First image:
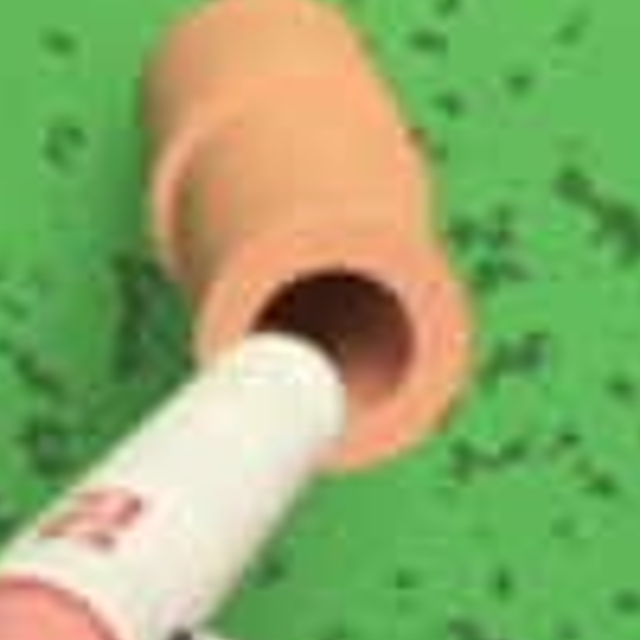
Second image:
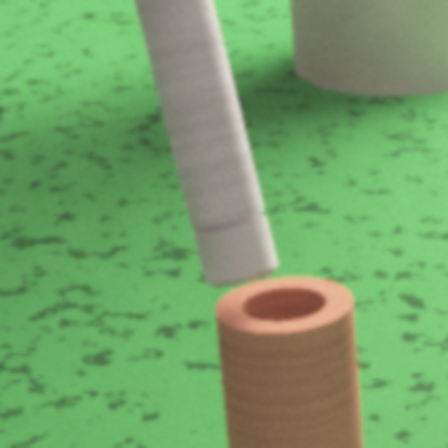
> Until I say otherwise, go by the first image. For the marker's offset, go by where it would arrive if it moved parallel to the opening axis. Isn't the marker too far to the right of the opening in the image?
No
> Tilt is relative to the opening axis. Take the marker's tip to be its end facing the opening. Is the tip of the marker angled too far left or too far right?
Too far right
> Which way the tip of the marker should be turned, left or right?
It should be turned to the left.
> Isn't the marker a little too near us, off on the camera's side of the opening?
No
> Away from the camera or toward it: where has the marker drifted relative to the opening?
Away from it
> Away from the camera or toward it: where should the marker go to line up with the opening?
Toward it
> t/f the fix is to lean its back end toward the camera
false
